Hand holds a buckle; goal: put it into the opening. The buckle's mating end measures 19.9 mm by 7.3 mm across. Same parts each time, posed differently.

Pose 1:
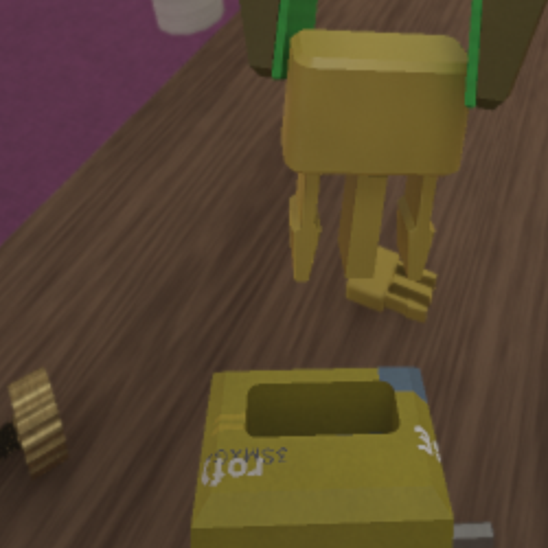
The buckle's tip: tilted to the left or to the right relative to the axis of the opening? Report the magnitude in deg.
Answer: Left, 5.6 deg
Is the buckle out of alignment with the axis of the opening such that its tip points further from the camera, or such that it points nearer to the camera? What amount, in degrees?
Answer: Further, 5.6 deg
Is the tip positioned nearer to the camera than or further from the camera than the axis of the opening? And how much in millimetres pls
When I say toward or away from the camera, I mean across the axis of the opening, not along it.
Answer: Further, 4.1 mm
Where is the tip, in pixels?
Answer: (354, 261)

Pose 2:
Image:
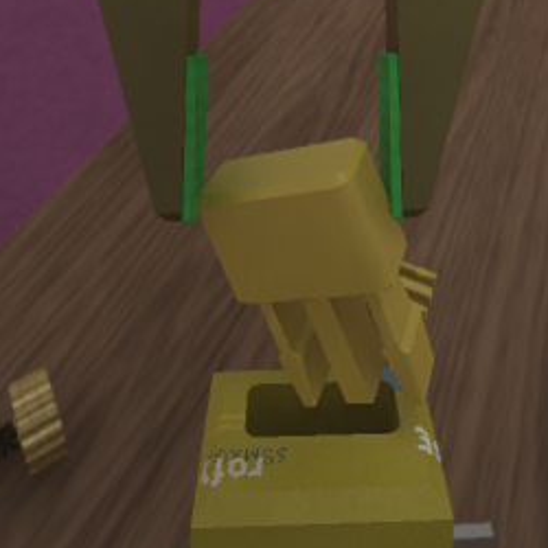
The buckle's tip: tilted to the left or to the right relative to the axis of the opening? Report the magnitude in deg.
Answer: Right, 22.0 deg
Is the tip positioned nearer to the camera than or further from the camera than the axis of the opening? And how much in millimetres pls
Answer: Nearer, 1.7 mm
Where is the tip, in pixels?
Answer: (368, 381)

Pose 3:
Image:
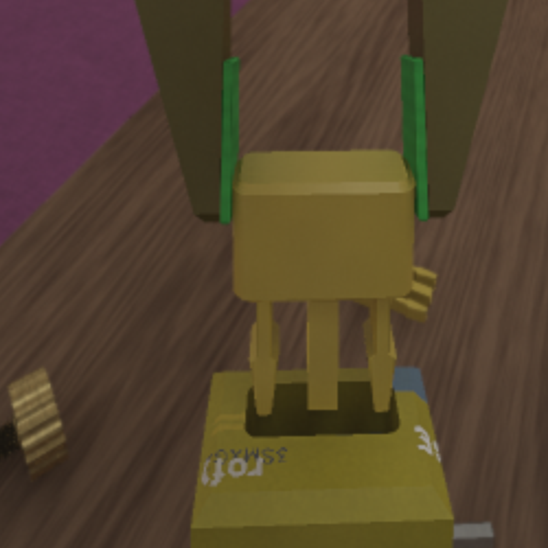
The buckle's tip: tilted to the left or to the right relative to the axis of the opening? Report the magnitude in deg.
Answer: 0.0 deg
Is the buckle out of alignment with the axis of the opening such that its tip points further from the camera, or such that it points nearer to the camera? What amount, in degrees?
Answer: 0.0 deg
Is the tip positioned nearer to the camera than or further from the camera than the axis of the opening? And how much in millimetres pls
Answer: 0.0 mm
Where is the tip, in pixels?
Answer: (321, 390)

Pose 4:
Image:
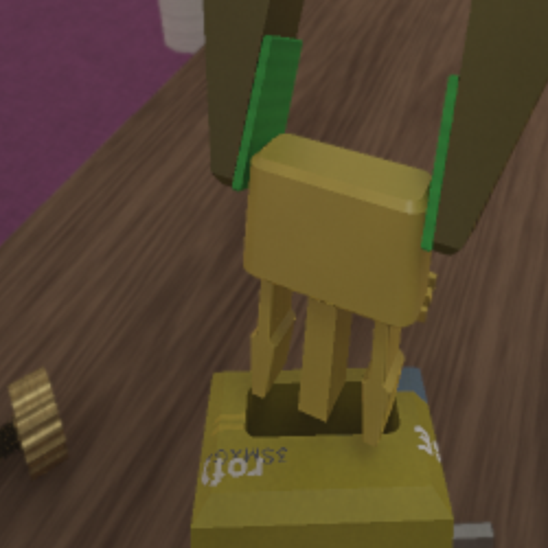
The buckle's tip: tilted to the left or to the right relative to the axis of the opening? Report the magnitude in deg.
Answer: Left, 4.6 deg
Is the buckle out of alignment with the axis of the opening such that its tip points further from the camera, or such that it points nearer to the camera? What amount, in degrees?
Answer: Nearer, 0.8 deg
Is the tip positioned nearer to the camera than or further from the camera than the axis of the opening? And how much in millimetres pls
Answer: Nearer, 3.3 mm
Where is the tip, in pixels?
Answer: (322, 398)

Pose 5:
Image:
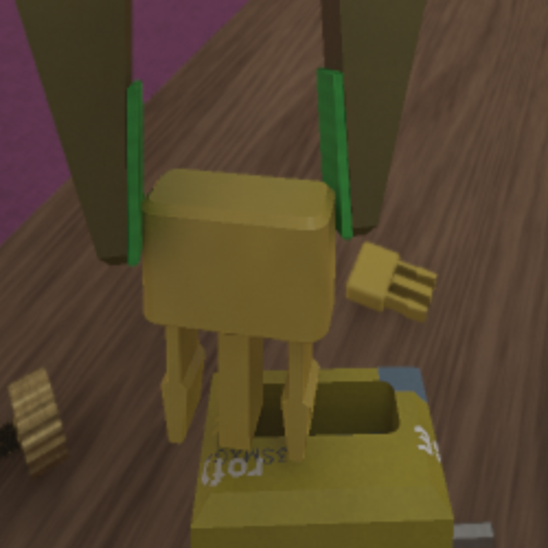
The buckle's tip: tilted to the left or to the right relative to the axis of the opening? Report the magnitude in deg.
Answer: 0.0 deg
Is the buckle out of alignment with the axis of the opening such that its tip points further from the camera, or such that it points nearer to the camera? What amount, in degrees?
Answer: 0.0 deg
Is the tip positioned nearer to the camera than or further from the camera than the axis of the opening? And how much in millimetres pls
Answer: Nearer, 4.5 mm
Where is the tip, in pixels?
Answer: (242, 427)
